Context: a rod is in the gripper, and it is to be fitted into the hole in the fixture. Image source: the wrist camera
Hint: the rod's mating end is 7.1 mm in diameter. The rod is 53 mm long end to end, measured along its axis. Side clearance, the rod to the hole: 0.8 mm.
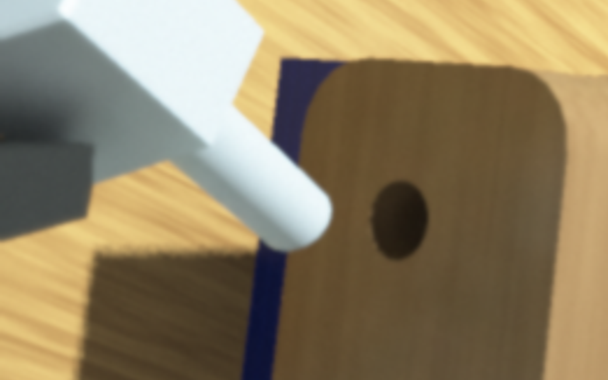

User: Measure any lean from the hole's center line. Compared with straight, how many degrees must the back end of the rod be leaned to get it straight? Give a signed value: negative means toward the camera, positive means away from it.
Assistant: +22°
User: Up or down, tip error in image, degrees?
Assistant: Down 23°
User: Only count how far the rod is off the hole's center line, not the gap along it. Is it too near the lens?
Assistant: Yes
